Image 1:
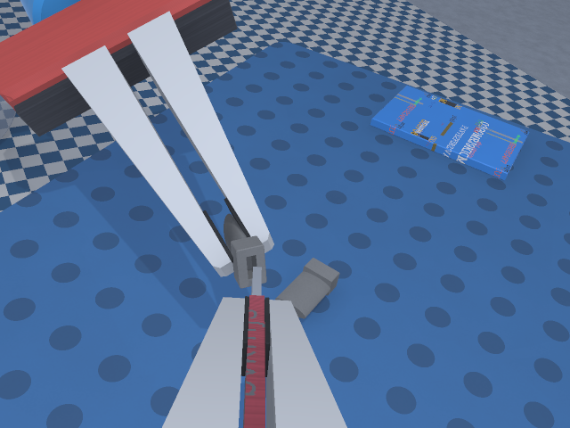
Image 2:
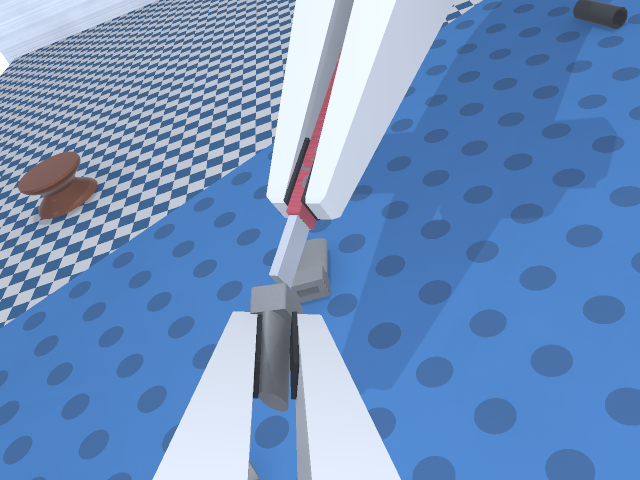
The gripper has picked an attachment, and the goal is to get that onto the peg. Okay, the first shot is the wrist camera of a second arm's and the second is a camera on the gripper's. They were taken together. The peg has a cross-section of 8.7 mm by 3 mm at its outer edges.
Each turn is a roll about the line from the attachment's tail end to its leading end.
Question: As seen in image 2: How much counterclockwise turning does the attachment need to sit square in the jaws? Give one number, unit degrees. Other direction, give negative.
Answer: -21
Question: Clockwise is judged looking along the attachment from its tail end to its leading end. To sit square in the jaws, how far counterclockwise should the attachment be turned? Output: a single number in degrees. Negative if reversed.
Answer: -21
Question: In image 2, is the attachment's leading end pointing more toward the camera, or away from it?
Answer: away
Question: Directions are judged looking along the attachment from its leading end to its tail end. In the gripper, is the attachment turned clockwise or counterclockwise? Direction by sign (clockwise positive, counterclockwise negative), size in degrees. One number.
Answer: 21
